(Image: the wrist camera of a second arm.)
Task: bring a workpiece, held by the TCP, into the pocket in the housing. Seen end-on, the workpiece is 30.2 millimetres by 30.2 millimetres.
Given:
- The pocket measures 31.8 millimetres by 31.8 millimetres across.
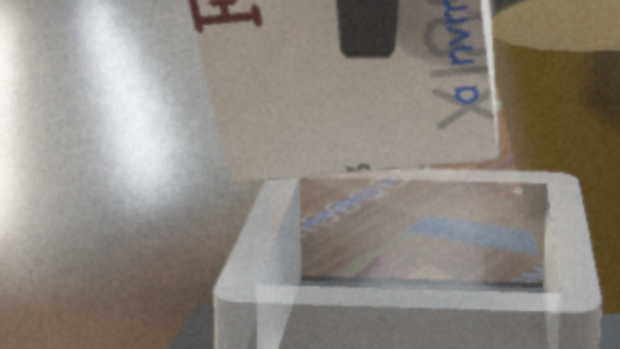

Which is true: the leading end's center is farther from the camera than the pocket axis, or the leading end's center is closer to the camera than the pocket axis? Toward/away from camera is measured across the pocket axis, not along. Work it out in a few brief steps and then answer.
Leading end at (372, 100), pocket at (416, 228)
Gap along the axis ≈ 12.1 mm
Pushed straight in, it lands at (371, 194)
Its miss has a component of 34.6 px farther from the camera
Scale that way ≈ 3.18 px/mm
Offset = 34.6 / 3.18 = 10.9 mm
So: farther
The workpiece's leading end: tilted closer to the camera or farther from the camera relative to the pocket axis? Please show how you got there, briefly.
If it were straight, the workpiece would be seen about 73° from end-on
It's seen about 57° from end-on
Its back end leans 73 - 57 = 16° closer to the camera, so its leading end points farther from the camera
So: farther
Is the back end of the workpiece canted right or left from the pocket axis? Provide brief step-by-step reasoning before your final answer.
Leading end at (372, 100)
10 mm back along its center line: (360, 31)
If it were straight, that would be at (373, 21)
The difference has a component of 11.6 px left
At about 8.36 px/mm, that's 11.6 / 8.36 = 1.4 mm
Its back end leans asin(1.4 / 10) = 8° that way, so its leading end points right
So: left
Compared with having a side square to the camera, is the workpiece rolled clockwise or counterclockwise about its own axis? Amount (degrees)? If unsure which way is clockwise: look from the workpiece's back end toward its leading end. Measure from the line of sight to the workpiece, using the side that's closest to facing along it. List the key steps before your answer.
Across its leading end, its midline runs from (258, 111) to (487, 90)
Square to the camera, that would run from (257, 120) to (485, 81)
So it's rolled about 8° clockwise
So: clockwise, 8°
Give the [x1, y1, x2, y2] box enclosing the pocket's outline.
[256, 176, 560, 293]
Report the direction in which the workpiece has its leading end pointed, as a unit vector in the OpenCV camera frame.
[0.11, 0.87, 0.48]
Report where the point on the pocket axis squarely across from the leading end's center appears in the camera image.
(417, 129)
